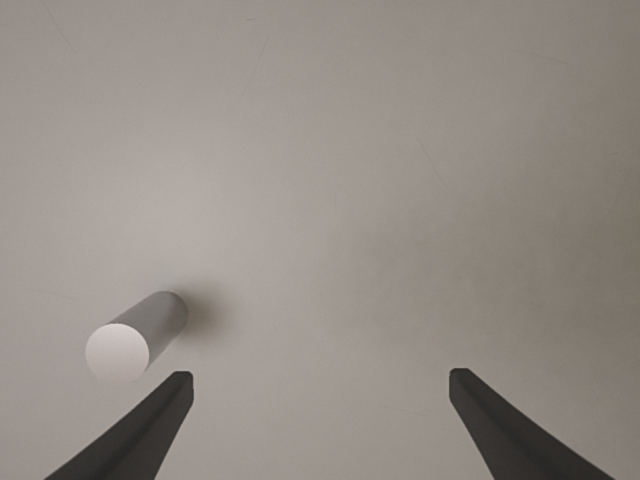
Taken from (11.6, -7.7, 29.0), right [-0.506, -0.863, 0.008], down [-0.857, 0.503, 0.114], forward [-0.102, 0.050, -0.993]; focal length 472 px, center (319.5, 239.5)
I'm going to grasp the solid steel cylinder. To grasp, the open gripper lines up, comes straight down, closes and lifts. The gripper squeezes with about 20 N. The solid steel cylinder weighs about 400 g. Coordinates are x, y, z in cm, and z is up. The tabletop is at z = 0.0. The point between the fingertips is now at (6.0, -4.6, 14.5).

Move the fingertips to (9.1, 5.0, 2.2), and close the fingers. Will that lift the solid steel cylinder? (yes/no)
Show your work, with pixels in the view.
Open fingertips: (79, 334) and (220, 333)
Their height above the table: 2.2 cm
Way in: clear.
The fingers overlap it by 4.9 cm from their tips.
Width at the pads: 3.0 cm
Once gripped, the pads press on it head-on.
Weight: about 400 g
Center of mass: (144, 331), 0.6 cm horizontally from the middle of where it's gripped
The pads can hold that.
Answer: yes
